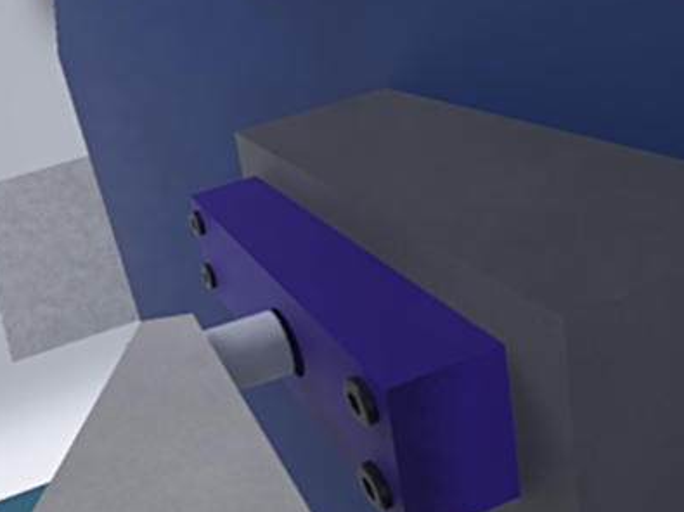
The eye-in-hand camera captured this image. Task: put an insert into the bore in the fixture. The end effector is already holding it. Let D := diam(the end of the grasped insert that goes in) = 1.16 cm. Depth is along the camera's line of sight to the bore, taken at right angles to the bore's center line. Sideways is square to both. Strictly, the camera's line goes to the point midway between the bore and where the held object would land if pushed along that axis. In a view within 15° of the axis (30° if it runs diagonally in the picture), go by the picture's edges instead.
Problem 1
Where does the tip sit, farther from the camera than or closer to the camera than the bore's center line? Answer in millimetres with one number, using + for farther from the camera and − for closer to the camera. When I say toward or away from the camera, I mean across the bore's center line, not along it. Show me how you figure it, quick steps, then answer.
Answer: Tip at (279, 341), bore at (286, 341)
Gap along the axis ≈ 1.3 mm
Pushed straight in, it lands at (285, 339)
Its miss has a component of 0.8 px farther from the camera
Scale that way ≈ 1.5 px/mm
Offset = 0.8 / 1.5 = 0.5 mm
Final answer: 0.5
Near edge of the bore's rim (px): (296, 338)
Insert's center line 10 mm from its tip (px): (229, 357)
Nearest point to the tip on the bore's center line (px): (280, 344)
